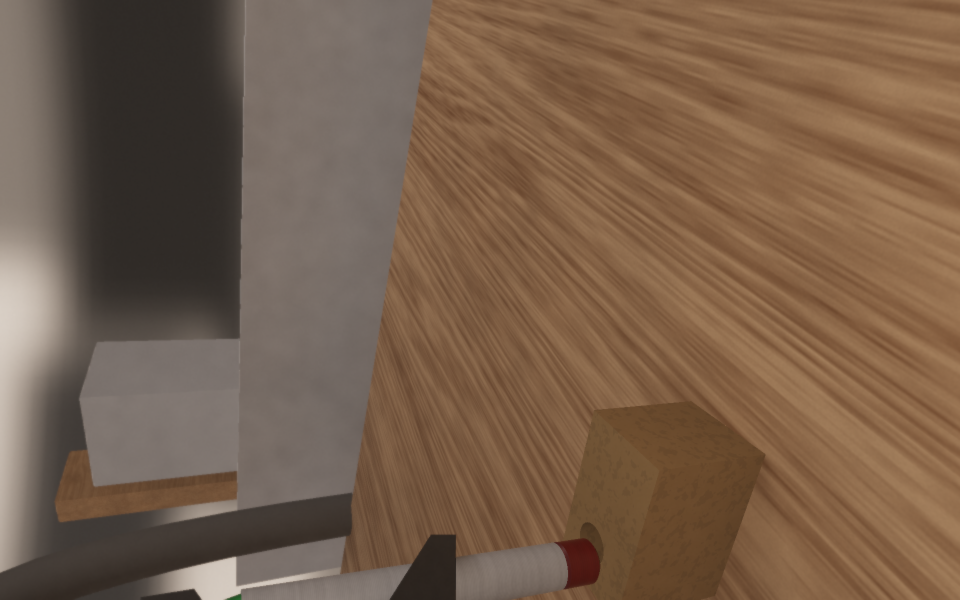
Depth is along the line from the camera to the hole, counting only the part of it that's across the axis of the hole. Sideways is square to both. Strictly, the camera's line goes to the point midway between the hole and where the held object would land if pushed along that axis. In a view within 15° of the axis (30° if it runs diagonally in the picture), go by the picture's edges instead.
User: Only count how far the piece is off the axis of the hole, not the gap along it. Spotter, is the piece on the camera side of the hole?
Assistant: Yes
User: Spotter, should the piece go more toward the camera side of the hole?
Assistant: No
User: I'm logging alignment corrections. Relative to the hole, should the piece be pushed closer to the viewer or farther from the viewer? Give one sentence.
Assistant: It should be pushed farther from the viewer.
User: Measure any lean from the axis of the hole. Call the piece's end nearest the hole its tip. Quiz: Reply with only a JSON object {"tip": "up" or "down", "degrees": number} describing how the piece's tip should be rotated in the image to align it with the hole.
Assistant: {"tip": "up", "degrees": 2}
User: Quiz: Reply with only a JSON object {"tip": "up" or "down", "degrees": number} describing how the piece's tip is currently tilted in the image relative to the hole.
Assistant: {"tip": "down", "degrees": 2}
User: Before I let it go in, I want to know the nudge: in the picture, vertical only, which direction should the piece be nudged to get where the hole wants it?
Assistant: Up
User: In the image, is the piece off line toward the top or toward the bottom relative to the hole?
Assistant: Toward the bottom
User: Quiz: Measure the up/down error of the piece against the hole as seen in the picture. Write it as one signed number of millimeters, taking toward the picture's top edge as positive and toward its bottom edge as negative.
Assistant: -3.7 mm
